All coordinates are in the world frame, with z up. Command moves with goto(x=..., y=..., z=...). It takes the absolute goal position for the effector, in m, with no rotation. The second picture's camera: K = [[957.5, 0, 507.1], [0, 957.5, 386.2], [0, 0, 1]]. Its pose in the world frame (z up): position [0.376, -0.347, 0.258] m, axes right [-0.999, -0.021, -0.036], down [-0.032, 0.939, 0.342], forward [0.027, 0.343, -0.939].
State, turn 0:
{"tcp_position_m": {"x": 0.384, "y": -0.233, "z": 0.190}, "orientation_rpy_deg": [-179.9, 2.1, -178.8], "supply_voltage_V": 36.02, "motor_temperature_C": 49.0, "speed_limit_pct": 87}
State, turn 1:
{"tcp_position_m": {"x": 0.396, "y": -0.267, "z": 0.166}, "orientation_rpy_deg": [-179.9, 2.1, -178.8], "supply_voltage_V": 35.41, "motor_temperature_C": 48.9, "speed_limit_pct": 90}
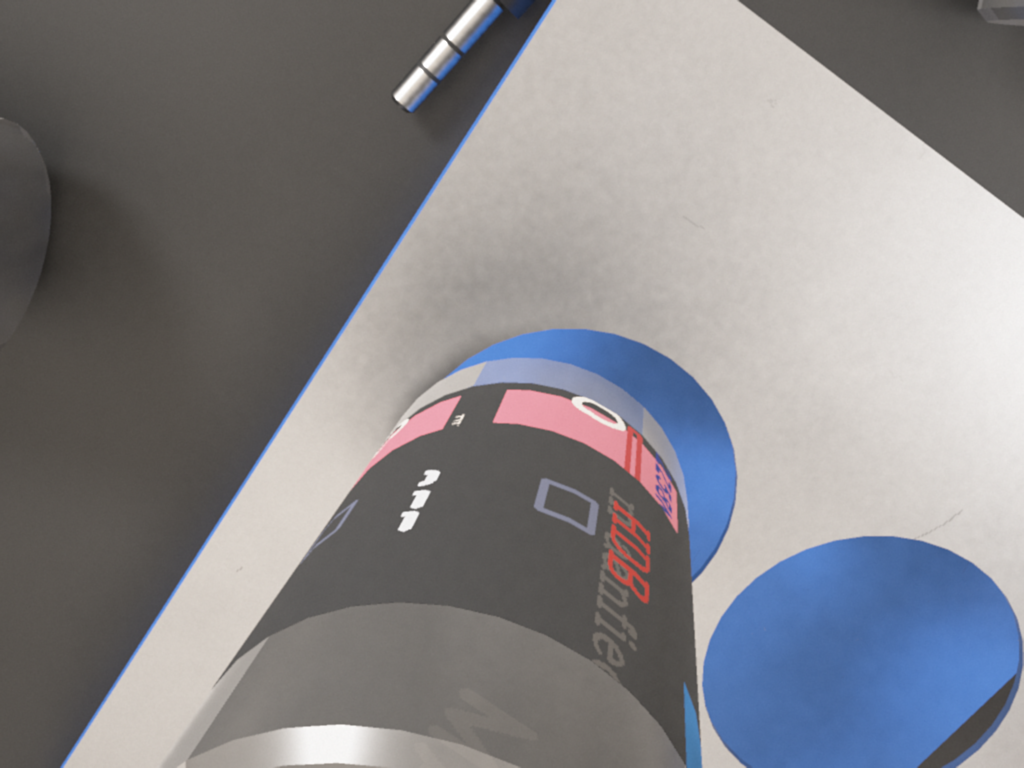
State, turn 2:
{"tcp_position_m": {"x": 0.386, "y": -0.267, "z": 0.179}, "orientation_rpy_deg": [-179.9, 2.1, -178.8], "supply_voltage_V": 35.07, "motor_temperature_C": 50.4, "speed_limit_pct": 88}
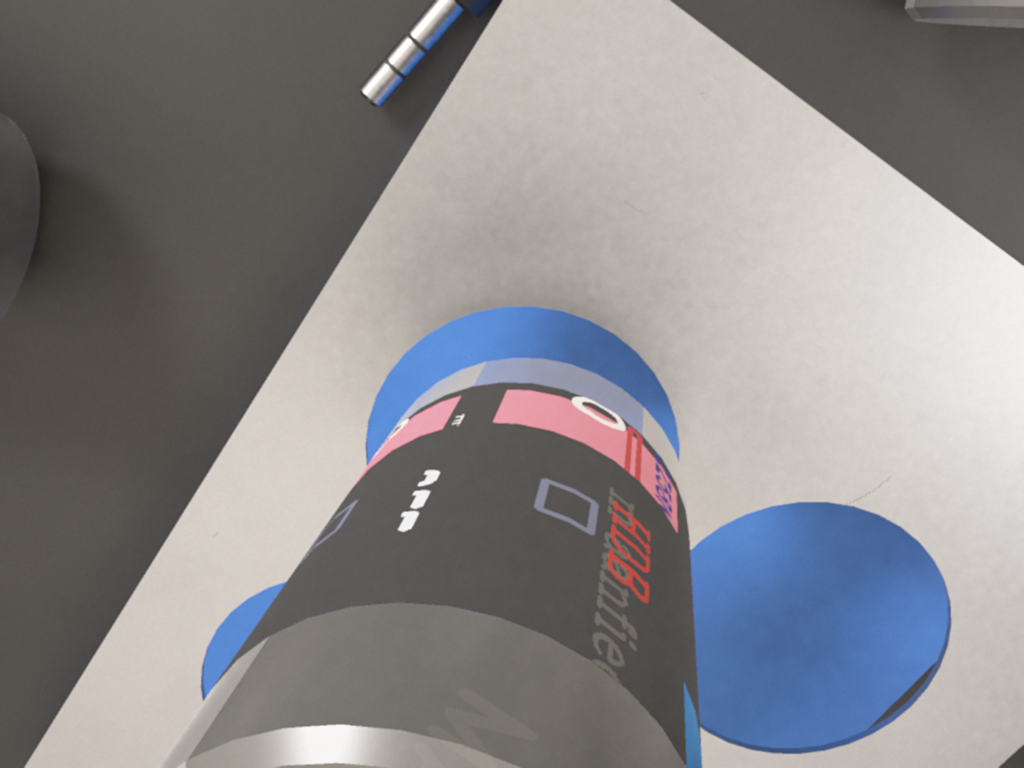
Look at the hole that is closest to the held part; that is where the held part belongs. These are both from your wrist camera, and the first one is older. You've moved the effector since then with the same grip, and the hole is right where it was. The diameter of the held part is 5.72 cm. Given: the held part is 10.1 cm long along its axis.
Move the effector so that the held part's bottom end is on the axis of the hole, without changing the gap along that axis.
goto(x=0.388, y=-0.267, z=0.179)

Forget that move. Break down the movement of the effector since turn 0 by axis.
{"x": 0.002, "y": -0.034, "z": -0.011}

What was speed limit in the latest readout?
88%

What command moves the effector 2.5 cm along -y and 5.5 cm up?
goto(x=0.386, y=-0.292, z=0.234)
